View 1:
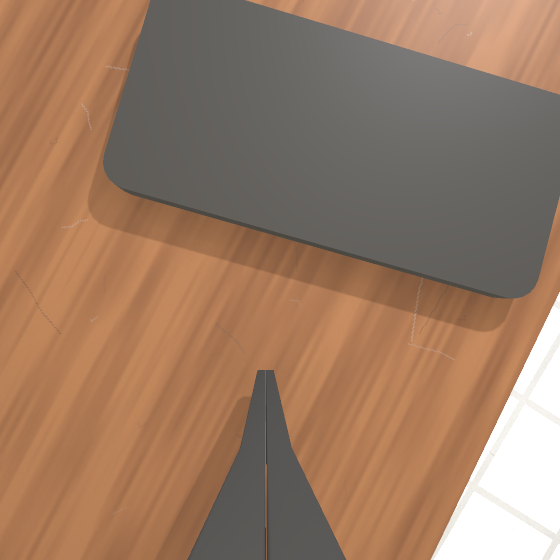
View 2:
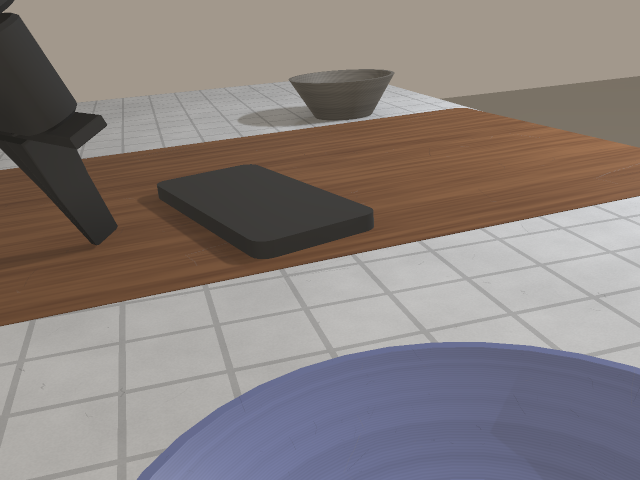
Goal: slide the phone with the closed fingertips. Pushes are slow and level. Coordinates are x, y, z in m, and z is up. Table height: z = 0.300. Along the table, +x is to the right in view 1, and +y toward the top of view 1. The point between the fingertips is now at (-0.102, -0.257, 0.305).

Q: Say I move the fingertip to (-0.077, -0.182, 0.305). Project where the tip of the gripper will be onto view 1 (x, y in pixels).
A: (334, 179)

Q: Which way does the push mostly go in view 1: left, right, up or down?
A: up

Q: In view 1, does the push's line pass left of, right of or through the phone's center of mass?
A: Through it

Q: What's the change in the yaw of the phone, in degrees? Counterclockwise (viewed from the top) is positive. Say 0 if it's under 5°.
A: 0
